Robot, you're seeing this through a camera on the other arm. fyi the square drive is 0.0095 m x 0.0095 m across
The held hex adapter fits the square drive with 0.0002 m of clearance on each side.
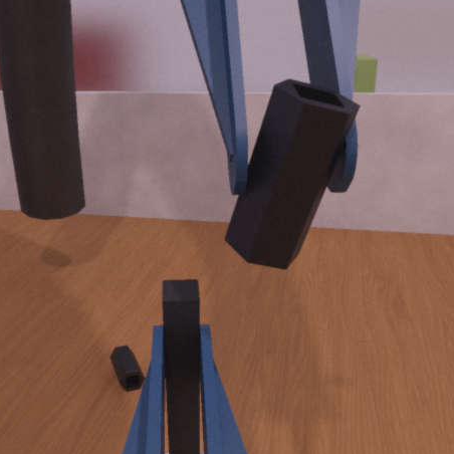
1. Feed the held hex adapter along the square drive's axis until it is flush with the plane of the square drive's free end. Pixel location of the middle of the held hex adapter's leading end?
x=259, y=286

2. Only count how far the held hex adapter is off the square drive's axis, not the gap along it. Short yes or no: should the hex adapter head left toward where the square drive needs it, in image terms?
Yes

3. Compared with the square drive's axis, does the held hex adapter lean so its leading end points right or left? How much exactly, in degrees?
14° left

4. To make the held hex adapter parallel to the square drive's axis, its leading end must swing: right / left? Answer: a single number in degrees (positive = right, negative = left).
14

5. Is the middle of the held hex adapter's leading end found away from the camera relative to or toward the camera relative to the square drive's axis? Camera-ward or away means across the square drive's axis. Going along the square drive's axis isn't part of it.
away

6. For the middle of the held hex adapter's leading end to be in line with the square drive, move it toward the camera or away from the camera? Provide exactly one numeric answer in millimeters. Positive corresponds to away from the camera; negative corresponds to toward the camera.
-2.6

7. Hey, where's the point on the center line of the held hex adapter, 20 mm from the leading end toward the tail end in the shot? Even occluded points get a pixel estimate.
x=288, y=176

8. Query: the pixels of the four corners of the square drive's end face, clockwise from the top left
x=162, y=280, x=198, y=279, x=199, y=300, x=161, y=301

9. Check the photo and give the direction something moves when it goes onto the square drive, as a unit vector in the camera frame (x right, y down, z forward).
[0.01, 0.85, 0.52]

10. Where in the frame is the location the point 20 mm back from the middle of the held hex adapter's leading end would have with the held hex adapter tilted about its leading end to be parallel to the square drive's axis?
x=266, y=173

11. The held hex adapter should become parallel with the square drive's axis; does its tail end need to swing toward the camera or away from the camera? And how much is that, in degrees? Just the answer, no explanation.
1° away

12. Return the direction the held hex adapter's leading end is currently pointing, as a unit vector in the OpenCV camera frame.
[-0.24, 0.81, 0.53]

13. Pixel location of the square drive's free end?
x=180, y=289
